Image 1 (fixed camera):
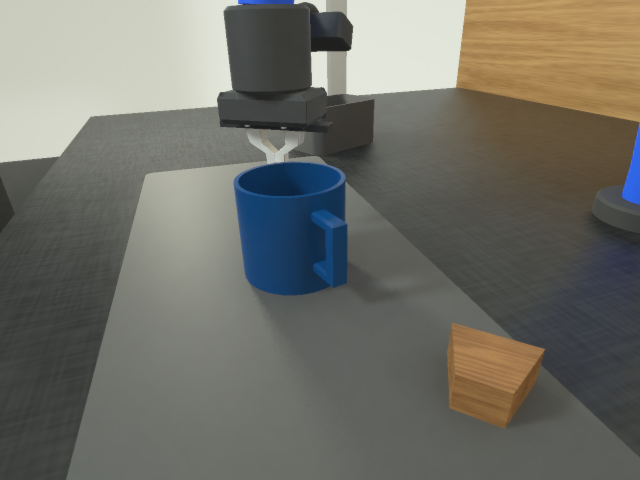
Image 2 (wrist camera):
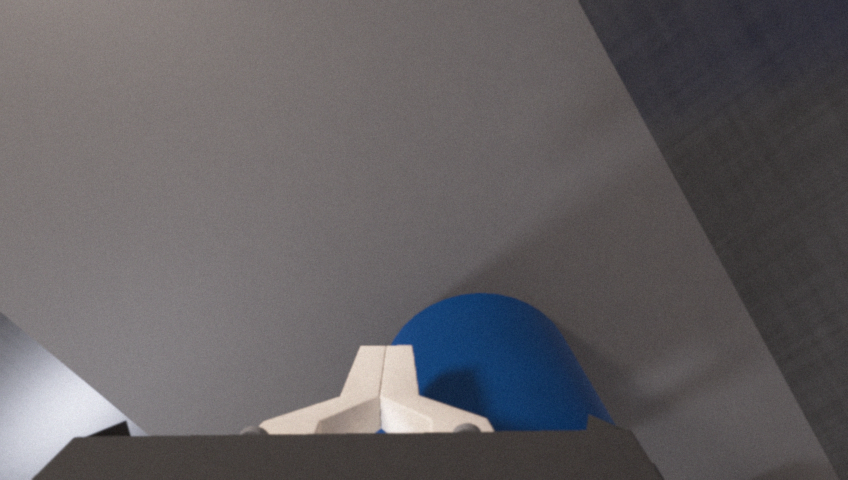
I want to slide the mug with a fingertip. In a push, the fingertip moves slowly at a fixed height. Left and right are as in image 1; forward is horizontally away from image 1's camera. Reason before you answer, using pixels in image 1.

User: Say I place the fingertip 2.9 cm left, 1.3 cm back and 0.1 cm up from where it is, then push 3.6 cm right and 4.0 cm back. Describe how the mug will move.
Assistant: Center of mass: [296, 234]
Path: [245, 178] to [281, 193]
Looking along the push, its line passes 0.1 cm left of the center of mass.
That leaves almost no lever to turn it.
Answer: It slides along with almost no turn.
